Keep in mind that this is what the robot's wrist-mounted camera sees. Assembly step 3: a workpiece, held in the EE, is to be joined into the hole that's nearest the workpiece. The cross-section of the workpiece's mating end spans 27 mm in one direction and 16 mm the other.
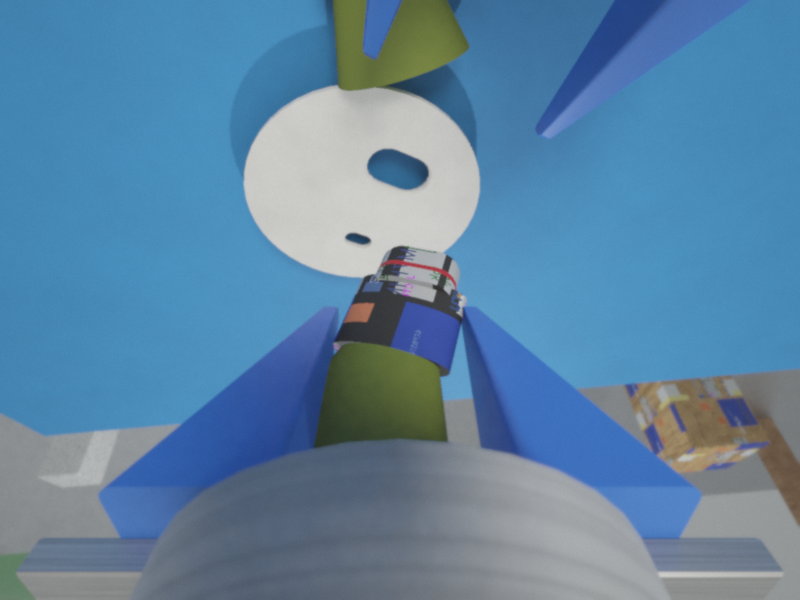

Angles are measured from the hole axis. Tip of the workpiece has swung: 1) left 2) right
2
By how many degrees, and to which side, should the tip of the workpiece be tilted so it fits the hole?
18.4° to the left
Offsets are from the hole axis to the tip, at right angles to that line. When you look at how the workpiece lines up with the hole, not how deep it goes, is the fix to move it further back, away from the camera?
Yes
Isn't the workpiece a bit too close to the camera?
Yes
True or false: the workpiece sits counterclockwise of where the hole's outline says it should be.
True.
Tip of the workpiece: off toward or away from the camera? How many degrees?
Away, 5.1°
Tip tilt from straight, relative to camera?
5.1° away from the camera.
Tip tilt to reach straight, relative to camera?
5.1° toward the camera.
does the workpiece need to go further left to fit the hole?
yes
